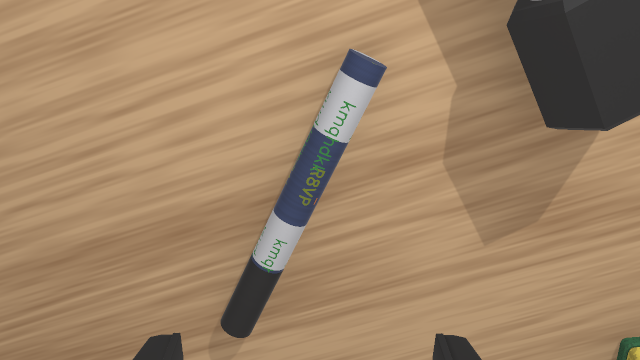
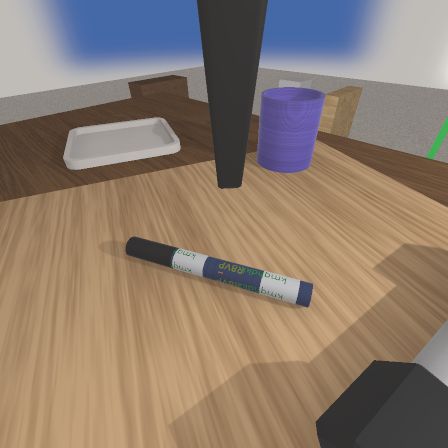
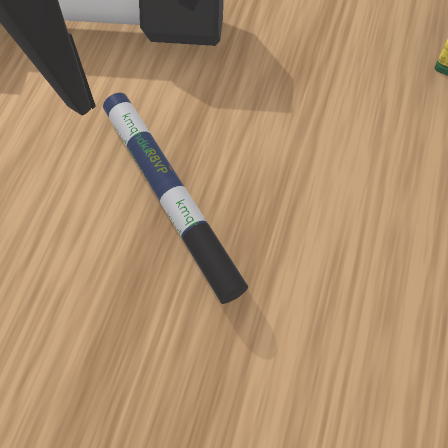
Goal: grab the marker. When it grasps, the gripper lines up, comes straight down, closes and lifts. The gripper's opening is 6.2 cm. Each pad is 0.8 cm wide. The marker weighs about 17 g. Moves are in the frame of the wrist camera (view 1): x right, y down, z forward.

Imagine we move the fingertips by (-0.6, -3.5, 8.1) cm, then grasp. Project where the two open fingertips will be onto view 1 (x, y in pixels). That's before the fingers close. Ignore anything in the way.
(225, 194) and (374, 195)

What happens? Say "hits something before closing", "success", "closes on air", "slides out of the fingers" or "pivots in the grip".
slides out of the fingers

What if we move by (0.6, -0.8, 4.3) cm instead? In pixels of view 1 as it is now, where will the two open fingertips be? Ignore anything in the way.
(236, 278) and (421, 279)

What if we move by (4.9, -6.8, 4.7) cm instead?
(363, 100) and (542, 102)
